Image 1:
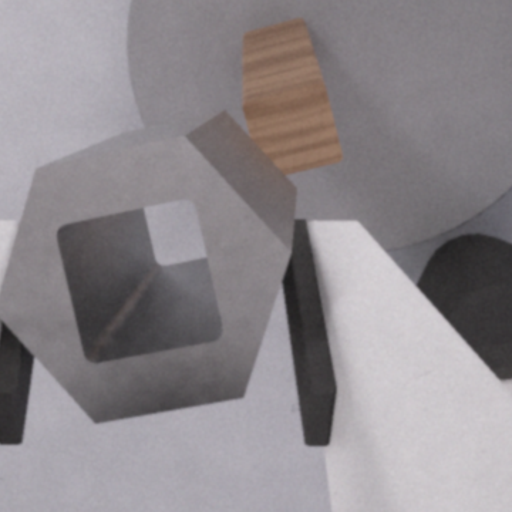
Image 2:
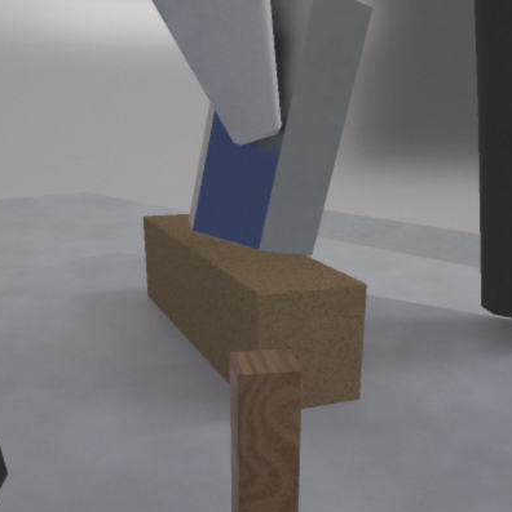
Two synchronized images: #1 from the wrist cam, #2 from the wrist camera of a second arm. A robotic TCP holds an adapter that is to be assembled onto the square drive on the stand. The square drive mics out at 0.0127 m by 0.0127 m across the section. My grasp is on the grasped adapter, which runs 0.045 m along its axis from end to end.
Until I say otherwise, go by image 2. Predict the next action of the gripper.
Swing the adapter's tail end 12.2° left and 2.7° to the near side, pivoting on its leading end. Shift the adapter 3.3 mm right and 14.2 mm to the near side. Then push it straight on.
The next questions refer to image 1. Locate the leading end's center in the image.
(193, 209)
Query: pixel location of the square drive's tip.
(292, 132)
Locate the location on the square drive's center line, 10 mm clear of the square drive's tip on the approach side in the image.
(296, 151)
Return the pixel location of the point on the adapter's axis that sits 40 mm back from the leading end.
(147, 271)
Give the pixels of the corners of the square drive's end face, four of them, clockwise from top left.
(240, 103), (324, 81), (344, 161), (262, 181)
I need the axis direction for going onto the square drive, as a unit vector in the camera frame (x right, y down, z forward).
[0.08, -0.28, 0.96]
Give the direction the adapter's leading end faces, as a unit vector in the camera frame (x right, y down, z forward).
[0.15, -0.08, 0.99]
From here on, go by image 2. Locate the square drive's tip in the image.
(265, 361)
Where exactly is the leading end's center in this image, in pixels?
(248, 238)
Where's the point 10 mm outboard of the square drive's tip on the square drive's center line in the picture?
(265, 312)
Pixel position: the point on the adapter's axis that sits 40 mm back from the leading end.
(293, 25)
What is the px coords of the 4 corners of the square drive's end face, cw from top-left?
(228, 352), (289, 348), (303, 370), (237, 375)
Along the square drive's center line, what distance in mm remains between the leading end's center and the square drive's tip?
21.5 mm
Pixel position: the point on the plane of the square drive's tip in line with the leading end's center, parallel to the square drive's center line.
(248, 337)
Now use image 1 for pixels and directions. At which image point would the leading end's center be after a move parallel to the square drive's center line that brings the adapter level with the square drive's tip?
(200, 160)
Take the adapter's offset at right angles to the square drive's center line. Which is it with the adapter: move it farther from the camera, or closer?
Move it closer to the camera, 4.4 mm.
